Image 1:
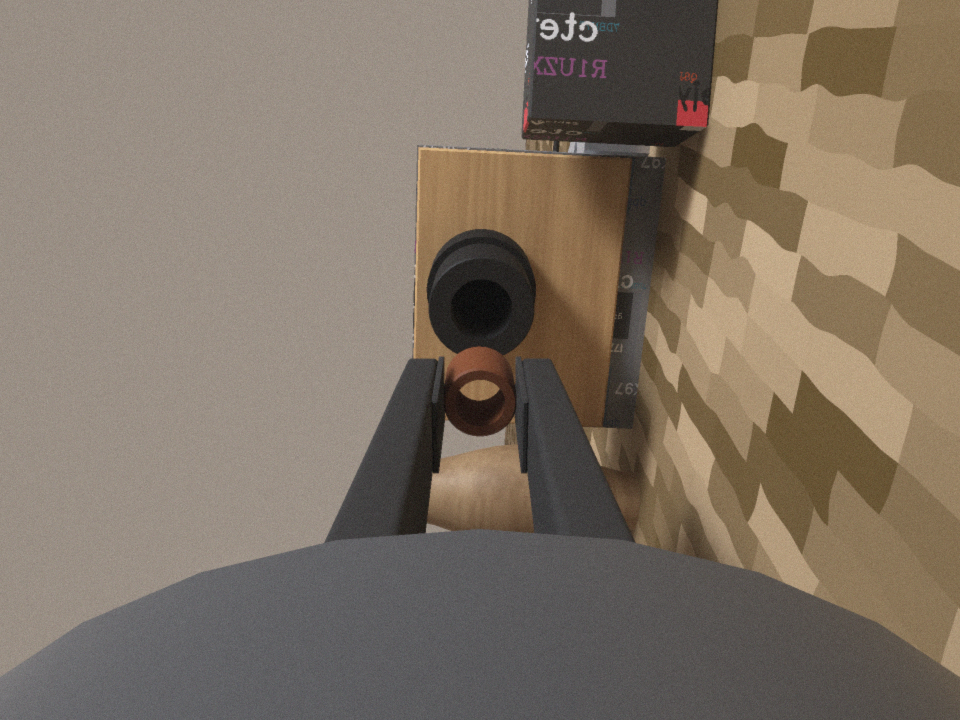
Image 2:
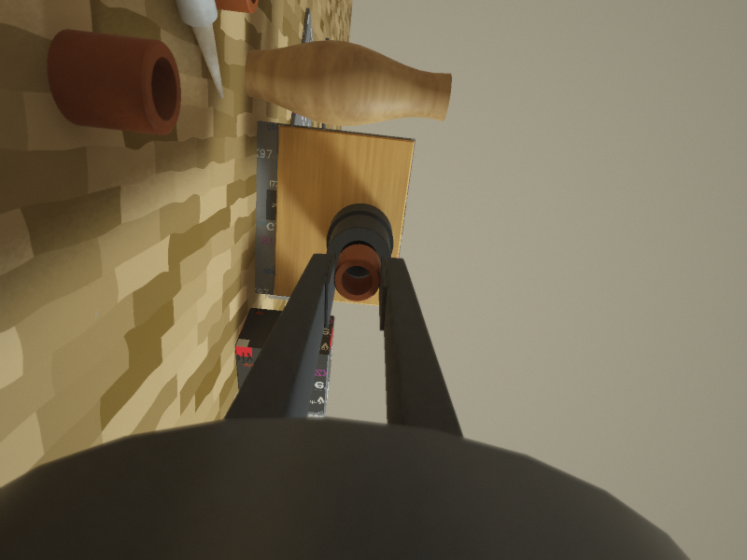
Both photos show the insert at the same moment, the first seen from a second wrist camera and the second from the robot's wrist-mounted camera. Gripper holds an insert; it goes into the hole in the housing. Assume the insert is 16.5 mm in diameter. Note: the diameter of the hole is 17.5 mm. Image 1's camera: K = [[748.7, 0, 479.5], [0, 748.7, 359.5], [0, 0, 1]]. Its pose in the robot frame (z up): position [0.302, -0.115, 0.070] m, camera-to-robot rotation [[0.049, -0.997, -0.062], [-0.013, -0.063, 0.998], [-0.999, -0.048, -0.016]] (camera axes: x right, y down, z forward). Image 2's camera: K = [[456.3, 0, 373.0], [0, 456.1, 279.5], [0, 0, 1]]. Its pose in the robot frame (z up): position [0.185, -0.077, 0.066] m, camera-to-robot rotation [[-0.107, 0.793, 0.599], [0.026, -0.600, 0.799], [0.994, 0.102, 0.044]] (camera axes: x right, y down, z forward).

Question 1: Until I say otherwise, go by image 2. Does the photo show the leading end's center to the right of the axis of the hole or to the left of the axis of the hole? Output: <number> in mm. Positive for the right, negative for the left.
+0.3

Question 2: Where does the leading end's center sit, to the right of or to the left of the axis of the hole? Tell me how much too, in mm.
0.3 mm right

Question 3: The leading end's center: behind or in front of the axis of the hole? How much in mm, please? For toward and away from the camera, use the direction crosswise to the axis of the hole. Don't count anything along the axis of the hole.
9.1 mm in front

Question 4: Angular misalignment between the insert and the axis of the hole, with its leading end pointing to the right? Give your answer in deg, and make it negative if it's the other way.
+1
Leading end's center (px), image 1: [479, 379]
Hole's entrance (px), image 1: [481, 309]
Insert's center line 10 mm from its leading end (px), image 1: [479, 393]
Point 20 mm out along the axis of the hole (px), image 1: [481, 329]
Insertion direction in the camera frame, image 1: [0.00, -0.31, 0.95]
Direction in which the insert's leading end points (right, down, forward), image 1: [-0.02, -0.31, 0.95]
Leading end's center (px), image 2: [358, 264]
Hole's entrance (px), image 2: [358, 258]
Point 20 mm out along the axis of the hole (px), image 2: [357, 274]
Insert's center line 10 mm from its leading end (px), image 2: [357, 274]
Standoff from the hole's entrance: 32.2 mm
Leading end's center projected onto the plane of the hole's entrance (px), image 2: [360, 239]
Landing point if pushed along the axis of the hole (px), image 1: [479, 340]

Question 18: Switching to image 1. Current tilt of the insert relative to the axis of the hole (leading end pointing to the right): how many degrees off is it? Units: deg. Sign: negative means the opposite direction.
-1
